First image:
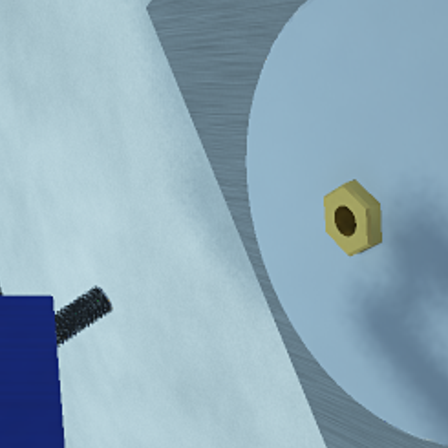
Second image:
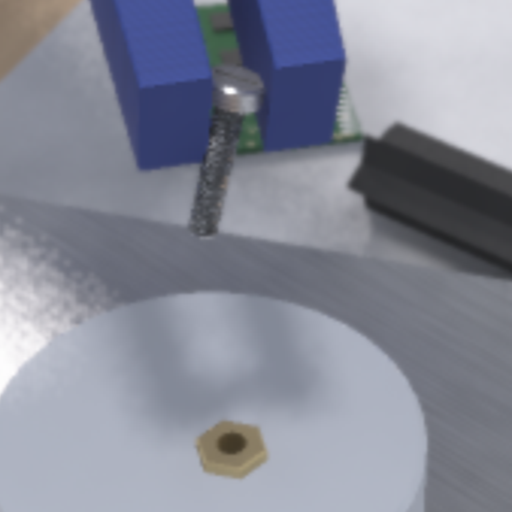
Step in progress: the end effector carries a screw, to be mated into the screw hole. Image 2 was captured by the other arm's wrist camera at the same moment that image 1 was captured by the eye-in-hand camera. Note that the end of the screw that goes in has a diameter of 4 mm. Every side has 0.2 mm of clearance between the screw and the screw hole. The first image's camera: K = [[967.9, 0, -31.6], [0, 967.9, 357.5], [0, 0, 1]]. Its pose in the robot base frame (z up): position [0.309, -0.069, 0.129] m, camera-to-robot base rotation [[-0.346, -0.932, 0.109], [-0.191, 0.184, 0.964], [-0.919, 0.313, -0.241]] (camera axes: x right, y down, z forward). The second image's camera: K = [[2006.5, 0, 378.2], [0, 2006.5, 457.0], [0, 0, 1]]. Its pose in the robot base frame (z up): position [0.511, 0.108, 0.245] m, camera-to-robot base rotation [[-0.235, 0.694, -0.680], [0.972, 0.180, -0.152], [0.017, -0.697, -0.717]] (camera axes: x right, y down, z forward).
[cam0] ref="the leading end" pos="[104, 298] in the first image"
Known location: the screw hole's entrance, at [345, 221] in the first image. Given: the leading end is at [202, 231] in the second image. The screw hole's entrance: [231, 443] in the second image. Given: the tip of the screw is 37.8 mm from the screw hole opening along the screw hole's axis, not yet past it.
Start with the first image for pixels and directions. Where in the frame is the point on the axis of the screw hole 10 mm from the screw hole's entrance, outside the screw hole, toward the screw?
[283, 241]
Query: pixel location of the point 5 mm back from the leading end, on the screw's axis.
[71, 320]
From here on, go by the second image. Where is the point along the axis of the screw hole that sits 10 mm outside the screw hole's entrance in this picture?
[228, 391]
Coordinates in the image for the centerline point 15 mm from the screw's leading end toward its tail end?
[225, 126]
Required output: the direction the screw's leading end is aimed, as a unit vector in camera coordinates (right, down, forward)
[-0.24, 0.80, 0.55]
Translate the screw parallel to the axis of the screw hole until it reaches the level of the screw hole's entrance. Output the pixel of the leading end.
[214, 441]
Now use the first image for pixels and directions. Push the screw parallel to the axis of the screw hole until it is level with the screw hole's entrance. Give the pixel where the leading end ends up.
[354, 213]
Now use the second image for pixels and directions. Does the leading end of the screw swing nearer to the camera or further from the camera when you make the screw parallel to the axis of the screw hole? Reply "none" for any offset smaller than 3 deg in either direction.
Further
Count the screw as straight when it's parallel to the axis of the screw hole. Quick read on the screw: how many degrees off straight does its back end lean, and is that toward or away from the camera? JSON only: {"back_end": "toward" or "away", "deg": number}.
{"back_end": "away", "deg": 10}
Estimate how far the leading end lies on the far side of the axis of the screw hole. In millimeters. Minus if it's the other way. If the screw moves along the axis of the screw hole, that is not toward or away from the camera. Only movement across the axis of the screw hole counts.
+1
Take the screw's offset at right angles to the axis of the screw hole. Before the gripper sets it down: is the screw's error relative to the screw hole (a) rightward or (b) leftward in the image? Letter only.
b
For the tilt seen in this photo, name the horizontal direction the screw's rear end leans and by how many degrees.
Right, 14°
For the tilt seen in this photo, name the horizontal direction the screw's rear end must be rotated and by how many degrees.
Left, 14°
